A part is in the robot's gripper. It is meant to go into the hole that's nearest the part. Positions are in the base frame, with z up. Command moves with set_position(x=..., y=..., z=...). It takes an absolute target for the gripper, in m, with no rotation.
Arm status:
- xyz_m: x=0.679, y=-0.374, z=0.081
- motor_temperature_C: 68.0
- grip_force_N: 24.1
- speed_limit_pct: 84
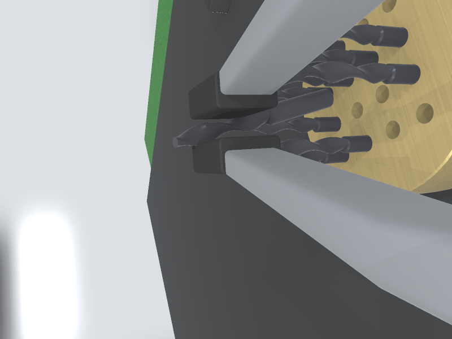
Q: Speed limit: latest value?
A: 84%
